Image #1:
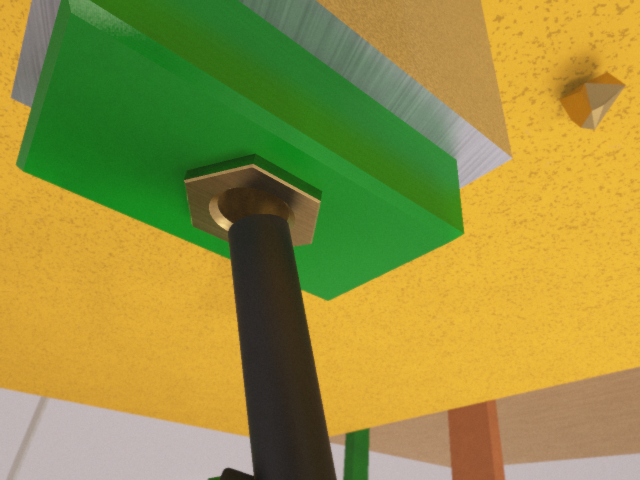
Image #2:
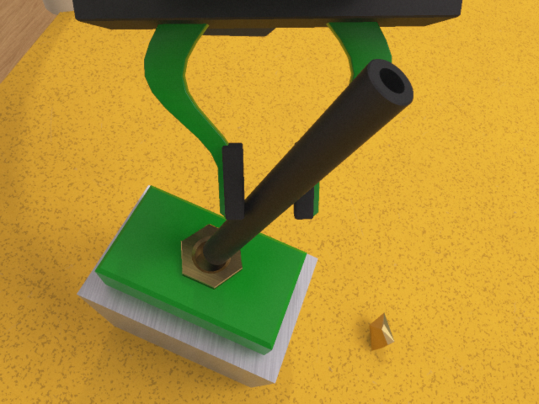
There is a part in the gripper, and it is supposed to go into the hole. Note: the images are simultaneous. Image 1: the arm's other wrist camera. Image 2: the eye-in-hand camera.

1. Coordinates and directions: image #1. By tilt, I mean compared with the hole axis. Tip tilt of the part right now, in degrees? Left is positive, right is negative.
+16.6°
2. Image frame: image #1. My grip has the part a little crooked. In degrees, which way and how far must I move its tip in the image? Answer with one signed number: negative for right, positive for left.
-16.6°
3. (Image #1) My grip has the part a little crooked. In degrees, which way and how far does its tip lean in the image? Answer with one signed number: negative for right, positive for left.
16.6°
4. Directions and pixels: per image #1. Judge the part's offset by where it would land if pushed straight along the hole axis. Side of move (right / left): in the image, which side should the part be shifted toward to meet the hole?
Left
